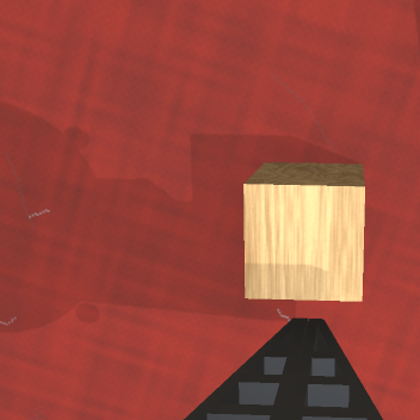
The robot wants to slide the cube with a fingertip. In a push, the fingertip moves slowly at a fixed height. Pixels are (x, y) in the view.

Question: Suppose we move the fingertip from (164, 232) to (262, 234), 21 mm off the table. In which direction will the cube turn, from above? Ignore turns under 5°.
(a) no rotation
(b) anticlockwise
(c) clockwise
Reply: a

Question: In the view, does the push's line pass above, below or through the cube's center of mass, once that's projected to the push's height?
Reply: Through it

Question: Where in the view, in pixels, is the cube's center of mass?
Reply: (309, 225)

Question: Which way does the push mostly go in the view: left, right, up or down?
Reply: right
